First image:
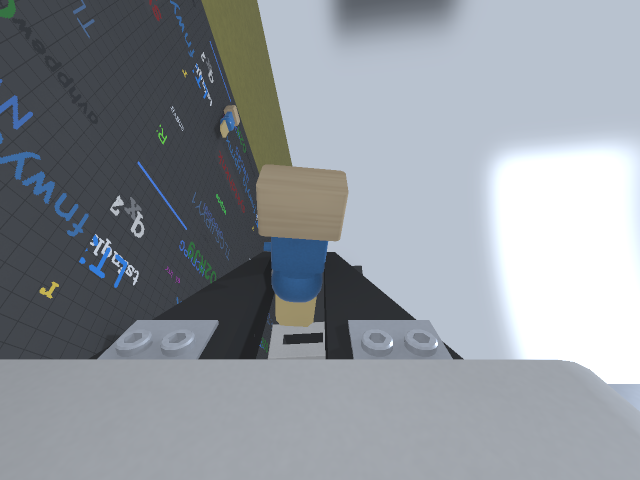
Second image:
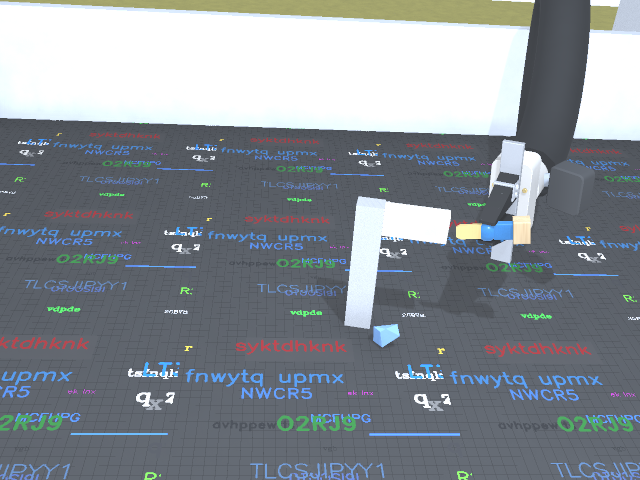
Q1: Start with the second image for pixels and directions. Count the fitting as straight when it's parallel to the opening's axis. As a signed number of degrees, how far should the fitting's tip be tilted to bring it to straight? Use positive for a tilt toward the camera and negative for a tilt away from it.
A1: +6°
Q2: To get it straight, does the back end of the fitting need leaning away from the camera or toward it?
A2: Away from the camera
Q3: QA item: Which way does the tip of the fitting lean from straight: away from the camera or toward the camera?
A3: The tip leans 6° away from the camera.
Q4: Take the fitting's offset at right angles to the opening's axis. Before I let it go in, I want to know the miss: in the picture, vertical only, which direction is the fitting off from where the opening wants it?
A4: Down
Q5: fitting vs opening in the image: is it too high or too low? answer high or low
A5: low
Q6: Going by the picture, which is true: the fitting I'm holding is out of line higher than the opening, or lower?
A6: lower
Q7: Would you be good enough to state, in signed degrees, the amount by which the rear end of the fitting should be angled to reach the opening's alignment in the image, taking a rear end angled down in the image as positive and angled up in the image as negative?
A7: +9°
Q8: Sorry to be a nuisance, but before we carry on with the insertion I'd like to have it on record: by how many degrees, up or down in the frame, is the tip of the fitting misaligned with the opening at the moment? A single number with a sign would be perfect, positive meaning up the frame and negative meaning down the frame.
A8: -9°
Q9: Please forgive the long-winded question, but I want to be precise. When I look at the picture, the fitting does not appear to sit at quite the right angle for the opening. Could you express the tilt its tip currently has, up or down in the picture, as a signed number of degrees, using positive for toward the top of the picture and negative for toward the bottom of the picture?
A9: -9°
